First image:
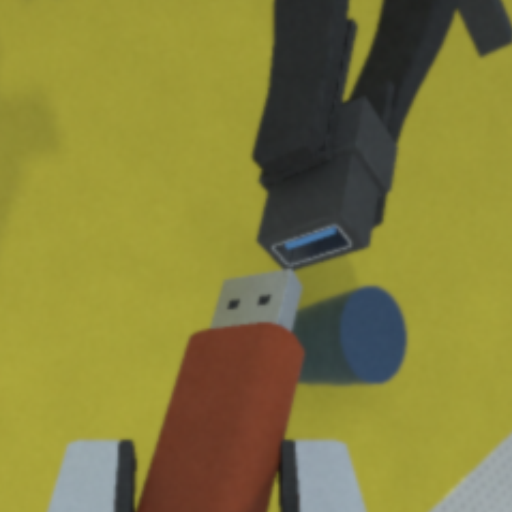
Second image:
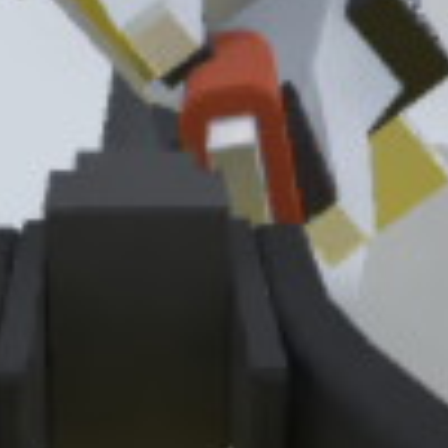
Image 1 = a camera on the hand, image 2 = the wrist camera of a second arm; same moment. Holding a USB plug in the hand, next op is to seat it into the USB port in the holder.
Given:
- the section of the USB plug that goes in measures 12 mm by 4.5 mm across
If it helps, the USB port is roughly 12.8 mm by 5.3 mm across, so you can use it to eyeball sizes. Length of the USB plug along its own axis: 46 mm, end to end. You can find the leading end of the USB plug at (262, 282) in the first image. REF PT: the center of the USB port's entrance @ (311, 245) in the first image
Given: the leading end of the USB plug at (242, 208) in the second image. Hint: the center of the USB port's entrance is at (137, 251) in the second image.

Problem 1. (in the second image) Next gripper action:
Swing the USB plug's back end 3° left, pivoting on its tip. Twist it 10° counterclockwise, as seen from its back end. Shift the USB plug 9 mm left and 1 mm closer to the camera. Then push it straight in.

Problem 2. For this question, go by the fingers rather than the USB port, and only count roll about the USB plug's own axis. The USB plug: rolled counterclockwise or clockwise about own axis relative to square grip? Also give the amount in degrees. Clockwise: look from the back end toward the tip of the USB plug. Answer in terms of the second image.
29° counterclockwise
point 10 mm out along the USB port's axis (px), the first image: (301, 293)
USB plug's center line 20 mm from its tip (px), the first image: (234, 389)
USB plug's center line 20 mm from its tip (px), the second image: (239, 157)
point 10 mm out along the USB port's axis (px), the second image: (136, 219)
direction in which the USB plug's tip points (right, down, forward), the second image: [-0.05, 0.17, -0.98]
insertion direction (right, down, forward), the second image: [0.00, 0.17, -0.99]
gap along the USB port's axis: 14 mm
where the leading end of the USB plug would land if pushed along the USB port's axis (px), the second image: (253, 254)
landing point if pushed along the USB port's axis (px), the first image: (279, 211)
